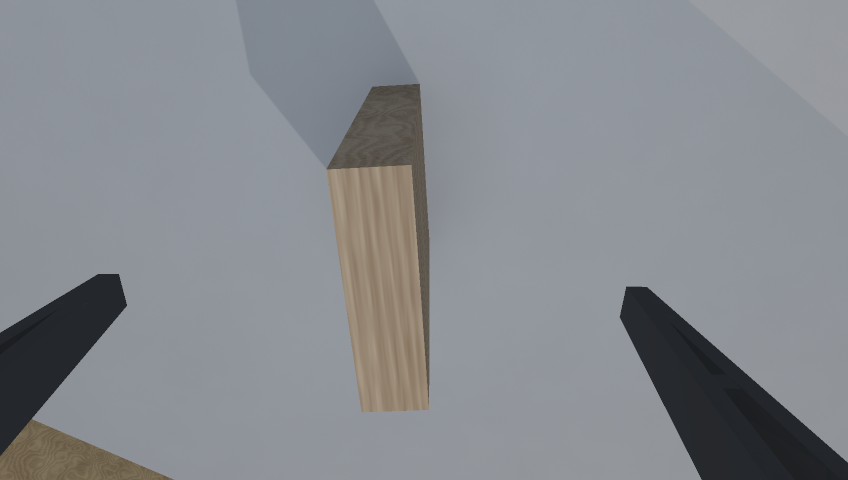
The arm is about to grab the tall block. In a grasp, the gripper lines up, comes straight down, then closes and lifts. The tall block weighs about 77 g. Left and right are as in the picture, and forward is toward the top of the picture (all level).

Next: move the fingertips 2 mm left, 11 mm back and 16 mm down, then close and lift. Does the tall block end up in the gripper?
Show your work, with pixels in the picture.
Open fingertips: [162, 296] and [585, 306]
Their height above the table: 104 mm
Way in: clear.
Between the pads: nothing. They close 3 mm short of it.
Answer: No.
